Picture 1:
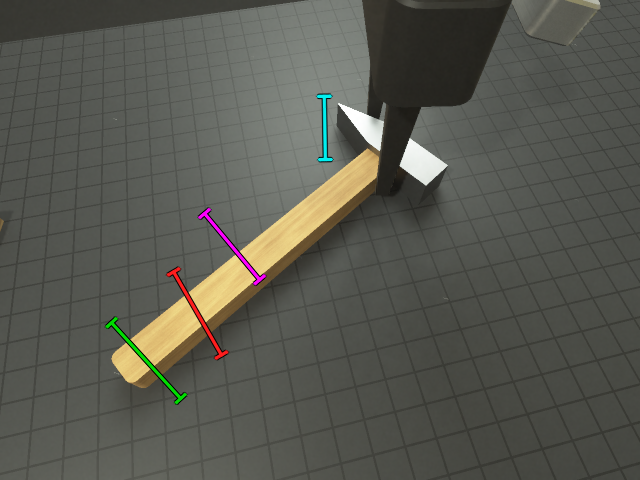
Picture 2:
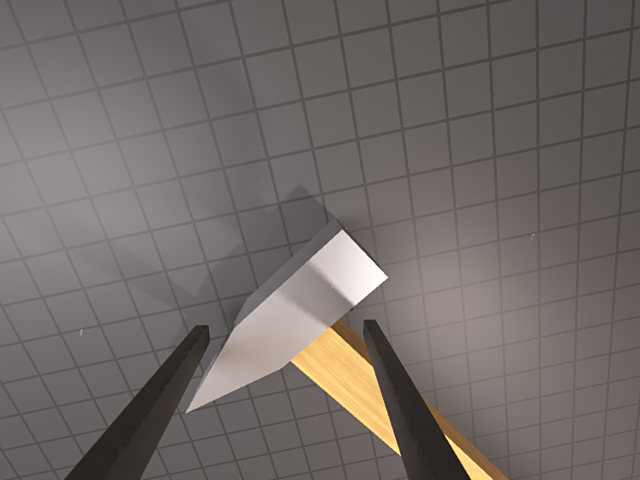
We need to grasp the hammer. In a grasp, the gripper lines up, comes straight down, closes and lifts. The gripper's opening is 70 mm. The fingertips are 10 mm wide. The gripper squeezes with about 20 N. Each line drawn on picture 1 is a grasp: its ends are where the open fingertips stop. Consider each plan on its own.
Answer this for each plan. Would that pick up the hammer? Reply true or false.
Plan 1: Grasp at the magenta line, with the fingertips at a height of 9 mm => false
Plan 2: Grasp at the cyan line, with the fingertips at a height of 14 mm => false
